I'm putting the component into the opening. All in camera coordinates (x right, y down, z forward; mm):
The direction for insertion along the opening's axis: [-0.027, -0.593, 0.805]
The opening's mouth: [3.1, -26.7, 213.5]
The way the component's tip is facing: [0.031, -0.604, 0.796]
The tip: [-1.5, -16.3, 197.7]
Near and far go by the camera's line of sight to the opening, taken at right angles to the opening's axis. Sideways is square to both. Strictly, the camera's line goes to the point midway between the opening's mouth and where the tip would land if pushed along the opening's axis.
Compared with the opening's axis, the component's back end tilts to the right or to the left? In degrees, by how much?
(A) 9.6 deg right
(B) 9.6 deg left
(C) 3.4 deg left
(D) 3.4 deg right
C
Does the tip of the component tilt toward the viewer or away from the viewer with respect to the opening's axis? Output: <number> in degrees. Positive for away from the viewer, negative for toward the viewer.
-0.7
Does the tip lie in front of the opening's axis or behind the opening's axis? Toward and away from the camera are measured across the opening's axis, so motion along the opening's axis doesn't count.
in front
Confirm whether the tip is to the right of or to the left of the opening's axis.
left
